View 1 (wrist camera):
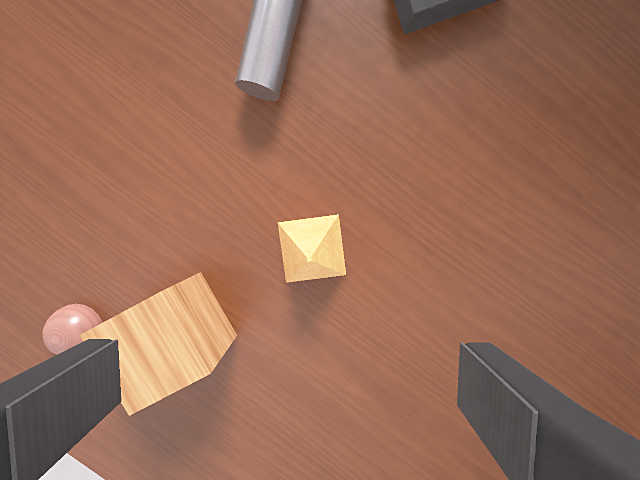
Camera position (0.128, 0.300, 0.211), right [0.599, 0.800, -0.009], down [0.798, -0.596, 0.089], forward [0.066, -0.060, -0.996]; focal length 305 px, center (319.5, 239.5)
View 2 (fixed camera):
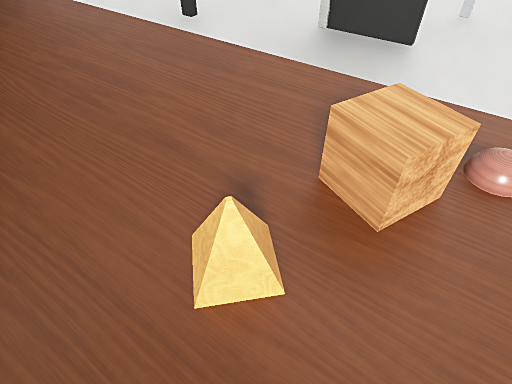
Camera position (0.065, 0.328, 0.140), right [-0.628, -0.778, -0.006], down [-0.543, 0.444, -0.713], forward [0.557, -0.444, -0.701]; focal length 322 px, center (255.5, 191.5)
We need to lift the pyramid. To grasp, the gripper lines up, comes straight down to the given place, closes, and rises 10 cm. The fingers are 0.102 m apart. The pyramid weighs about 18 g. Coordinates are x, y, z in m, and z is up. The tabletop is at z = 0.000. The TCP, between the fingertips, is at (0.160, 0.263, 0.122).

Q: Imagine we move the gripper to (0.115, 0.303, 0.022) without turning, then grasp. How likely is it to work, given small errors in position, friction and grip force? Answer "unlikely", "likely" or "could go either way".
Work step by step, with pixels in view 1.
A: Open fingertips: (230, 192) and (397, 193)
Their height above the table: 0.022 m
Way in: clear.
Between the pads: nothing. They close 0.014 m to the side of it.
Answer: unlikely

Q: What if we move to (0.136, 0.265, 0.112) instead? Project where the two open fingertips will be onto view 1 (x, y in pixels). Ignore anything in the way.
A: (99, 294) and (408, 297)

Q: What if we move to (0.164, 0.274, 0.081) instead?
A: (207, 314) and (441, 316)

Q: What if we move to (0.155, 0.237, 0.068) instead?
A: (145, 335) and (356, 336)
